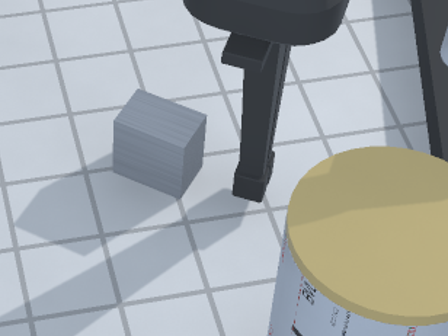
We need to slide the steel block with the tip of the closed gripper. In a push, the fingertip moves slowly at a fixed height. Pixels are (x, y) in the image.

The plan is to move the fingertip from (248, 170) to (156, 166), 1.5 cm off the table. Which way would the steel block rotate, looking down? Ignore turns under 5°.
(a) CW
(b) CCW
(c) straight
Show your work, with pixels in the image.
In the image, it goes mostly left.
The center of mass is at (158, 143).
The push's line passes below the center of mass.
Pushing left, below the center of mass, turns it clockwise.
Answer: a
